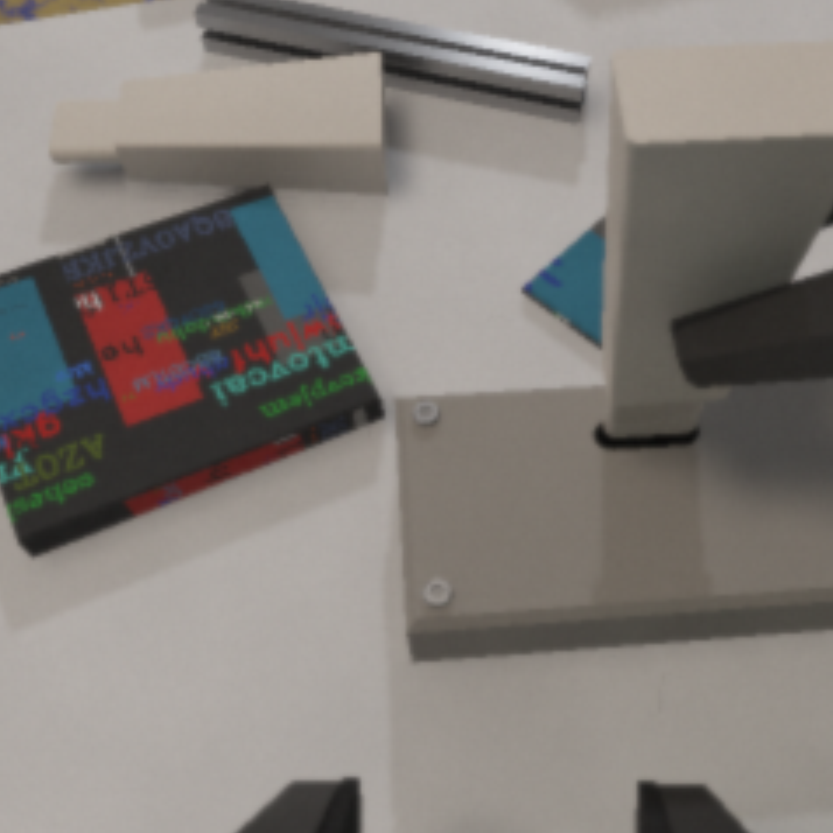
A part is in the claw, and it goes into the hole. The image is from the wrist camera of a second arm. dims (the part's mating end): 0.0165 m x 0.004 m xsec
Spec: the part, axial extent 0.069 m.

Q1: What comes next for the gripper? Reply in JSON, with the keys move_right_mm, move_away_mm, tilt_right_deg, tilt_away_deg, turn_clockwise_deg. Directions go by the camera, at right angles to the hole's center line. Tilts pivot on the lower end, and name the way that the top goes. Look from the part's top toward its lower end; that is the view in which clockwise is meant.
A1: {"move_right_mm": -0.2, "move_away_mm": -0.7, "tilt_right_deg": 0, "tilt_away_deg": 0, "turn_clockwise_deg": 0}
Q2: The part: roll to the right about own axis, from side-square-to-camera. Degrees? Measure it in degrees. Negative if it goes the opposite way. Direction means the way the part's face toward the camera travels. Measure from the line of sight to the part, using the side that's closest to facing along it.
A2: 22
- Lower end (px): (650, 425)
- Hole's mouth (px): (646, 432)
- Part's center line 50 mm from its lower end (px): (708, 216)
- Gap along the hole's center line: 1.4 mm
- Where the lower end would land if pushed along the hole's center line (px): (648, 430)
